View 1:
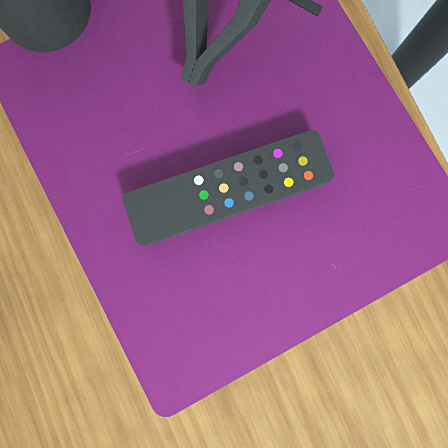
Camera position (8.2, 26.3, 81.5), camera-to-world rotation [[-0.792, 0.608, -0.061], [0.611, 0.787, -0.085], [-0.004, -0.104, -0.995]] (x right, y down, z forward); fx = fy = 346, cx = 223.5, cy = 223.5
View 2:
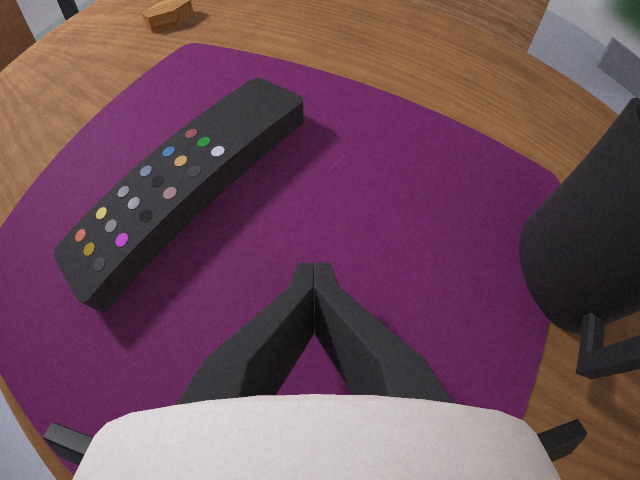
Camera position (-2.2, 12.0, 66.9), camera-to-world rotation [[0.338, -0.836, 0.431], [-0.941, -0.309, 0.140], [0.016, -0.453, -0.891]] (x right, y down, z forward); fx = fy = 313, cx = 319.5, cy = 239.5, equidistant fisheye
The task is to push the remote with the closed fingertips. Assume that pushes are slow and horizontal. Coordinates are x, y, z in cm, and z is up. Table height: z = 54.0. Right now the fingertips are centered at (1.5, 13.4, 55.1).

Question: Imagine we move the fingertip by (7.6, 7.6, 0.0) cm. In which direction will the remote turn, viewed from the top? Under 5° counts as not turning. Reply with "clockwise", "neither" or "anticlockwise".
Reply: anticlockwise
